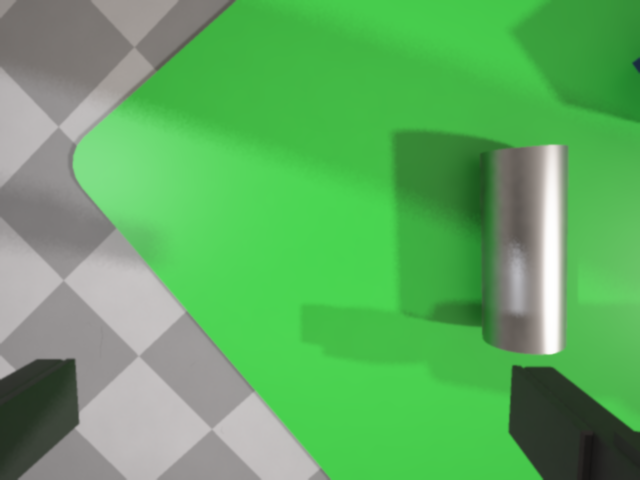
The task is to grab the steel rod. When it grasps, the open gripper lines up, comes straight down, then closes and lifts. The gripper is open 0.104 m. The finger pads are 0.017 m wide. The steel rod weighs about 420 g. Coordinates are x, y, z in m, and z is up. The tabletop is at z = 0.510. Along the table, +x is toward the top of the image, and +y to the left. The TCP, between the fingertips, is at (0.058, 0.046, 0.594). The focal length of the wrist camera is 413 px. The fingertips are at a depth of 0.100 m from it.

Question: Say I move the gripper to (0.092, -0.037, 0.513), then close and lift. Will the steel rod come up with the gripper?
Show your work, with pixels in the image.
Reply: Open fingertips: (381, 227) and (632, 229)
Their height above the table: 0.003 m
Way in: clear.
The fingers overlap it by 0.027 m from their tips.
Width at the pads: 0.030 m
Once gripped, the pads press on it head-on.
Weight: about 420 g
Center of mass: (522, 247), 0.007 m horizontally from the middle of where it's gripped
The pads can hold that.
Answer: Yes.
